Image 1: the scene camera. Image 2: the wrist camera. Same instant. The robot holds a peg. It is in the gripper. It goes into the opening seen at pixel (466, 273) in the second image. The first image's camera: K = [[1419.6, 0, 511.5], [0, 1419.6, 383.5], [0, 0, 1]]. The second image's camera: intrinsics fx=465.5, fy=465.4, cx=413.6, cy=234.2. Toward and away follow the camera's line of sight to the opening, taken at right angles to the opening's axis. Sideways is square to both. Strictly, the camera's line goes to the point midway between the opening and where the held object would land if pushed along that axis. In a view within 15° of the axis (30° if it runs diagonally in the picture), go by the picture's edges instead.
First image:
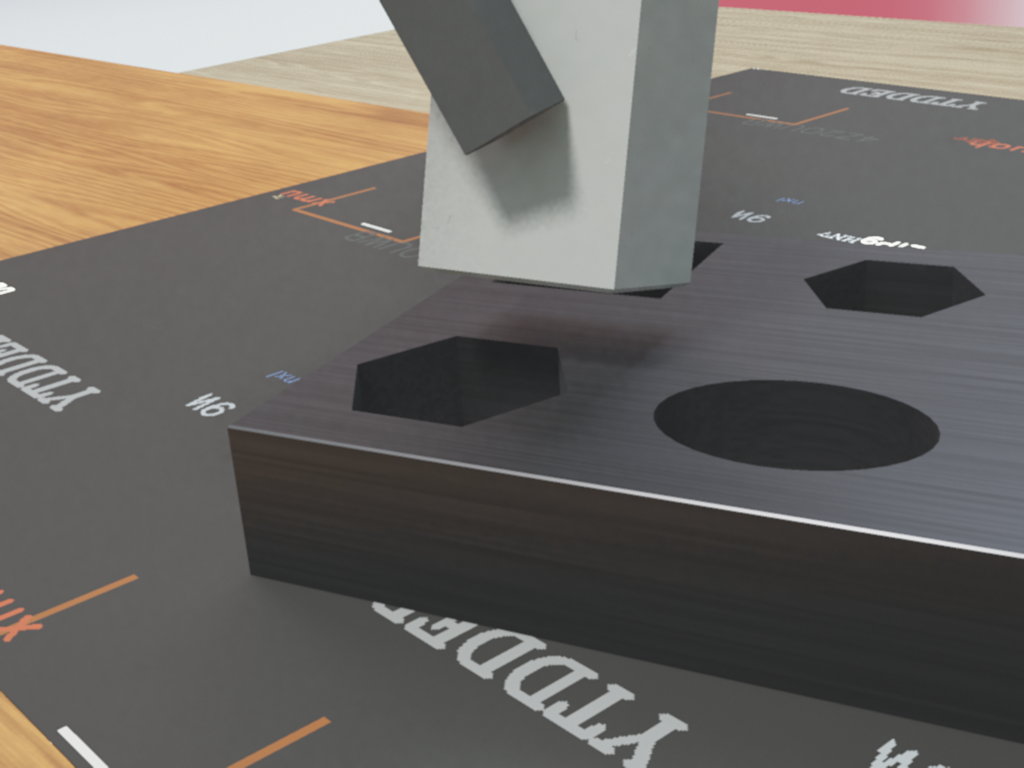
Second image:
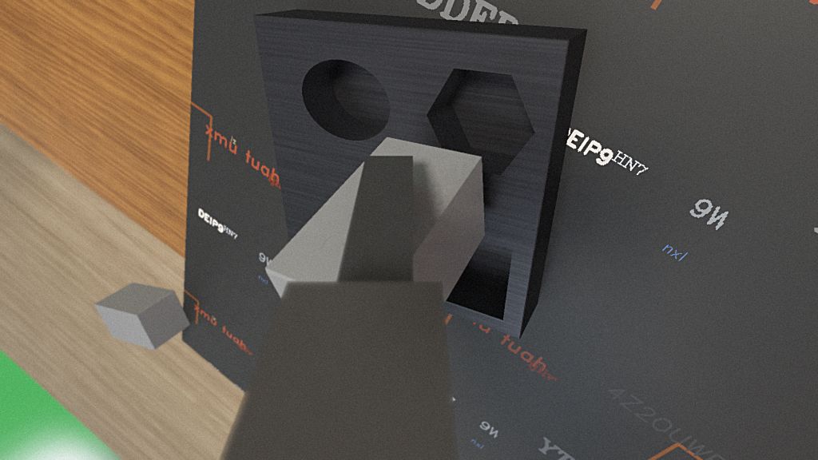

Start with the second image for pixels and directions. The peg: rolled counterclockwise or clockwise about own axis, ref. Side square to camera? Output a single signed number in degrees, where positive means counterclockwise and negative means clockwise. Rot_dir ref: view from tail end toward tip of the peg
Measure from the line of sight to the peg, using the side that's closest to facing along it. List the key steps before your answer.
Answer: Across its tip, its midline runs from [398, 176] to [482, 196]
Square to the camera, that would run from [400, 157] to [476, 214]
So it's rolled about 32° counterclockwise
Answer: 32
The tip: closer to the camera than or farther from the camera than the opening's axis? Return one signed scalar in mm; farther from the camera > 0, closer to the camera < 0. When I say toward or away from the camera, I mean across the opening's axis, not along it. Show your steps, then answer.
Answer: The second image: tip at [438, 186], opening at [466, 273]
The first image: tip at [558, 278], opening at [609, 262]
Let g be the gap along the axis, d the offset away from the second image's camera, and s the offset to the right in the second image
s ≈ -31.6 mm
In the second image it looks -19.2 mm out along the axis: 0.65 g + 0.75 d + 0.09 s = -19.2
In the first image it looks -2.5 mm out along the axis: 0.95 g + 0.17 d + 0.26 s = -2.5
Solving: g = 11.7 mm, d = -32.0 mm
Answer: -32.0
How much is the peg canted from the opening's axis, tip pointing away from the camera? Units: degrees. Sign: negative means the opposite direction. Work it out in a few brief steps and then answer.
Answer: If it were straight, the peg would be seen about 35° from end-on
It's seen about 49° from end-on
Its tail end leans 49 - 35 = 14° farther from the camera, so its tip points closer to the camera
Answer: -14
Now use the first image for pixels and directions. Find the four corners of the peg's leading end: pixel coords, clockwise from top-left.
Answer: [423, 270], [514, 266], [684, 286], [611, 293]
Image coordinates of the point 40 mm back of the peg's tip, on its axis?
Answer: [578, 47]
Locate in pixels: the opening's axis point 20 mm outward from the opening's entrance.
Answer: [605, 167]
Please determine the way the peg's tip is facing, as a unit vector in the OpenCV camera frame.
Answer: [-0.08, 0.99, 0.15]
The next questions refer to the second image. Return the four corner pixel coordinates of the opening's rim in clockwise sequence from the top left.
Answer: [428, 225], [512, 248], [503, 320], [427, 294]
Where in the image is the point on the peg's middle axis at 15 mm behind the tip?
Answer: [418, 212]
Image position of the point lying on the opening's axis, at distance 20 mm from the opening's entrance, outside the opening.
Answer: [446, 299]
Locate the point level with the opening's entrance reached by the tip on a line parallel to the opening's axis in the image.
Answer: [451, 175]
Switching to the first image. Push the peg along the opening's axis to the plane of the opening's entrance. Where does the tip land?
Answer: [561, 339]
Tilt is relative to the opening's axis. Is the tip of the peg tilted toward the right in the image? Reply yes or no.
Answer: no
